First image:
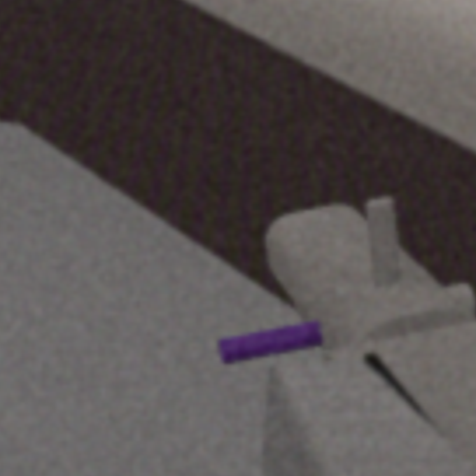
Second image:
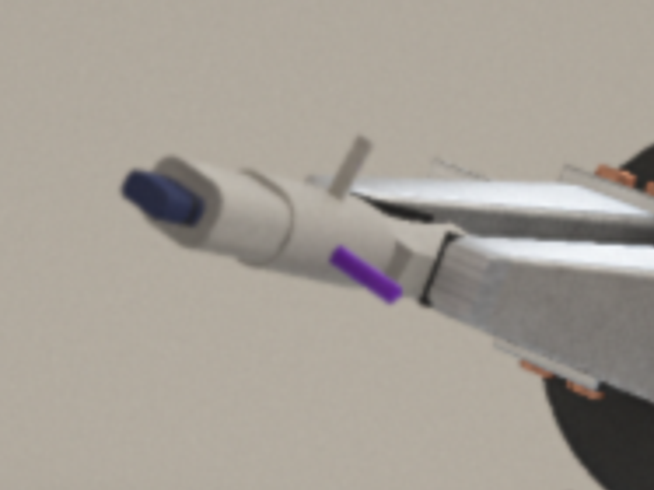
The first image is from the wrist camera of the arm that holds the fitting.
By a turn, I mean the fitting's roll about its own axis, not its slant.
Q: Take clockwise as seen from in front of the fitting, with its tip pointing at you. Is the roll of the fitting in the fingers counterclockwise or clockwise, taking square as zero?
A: Clockwise
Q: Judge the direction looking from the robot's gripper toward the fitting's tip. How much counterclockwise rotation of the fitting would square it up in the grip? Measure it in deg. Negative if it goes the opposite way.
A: -10
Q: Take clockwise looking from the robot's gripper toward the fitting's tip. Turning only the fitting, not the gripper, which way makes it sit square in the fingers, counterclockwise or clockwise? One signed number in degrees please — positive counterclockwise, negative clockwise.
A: -10
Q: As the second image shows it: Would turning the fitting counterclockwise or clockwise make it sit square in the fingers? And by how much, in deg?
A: 10° counterclockwise
